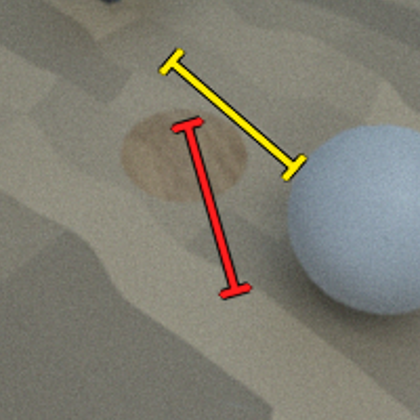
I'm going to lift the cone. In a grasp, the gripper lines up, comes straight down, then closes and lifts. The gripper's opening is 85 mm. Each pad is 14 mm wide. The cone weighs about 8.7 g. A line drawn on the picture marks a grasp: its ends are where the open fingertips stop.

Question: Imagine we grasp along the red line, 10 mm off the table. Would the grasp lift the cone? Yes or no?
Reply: No
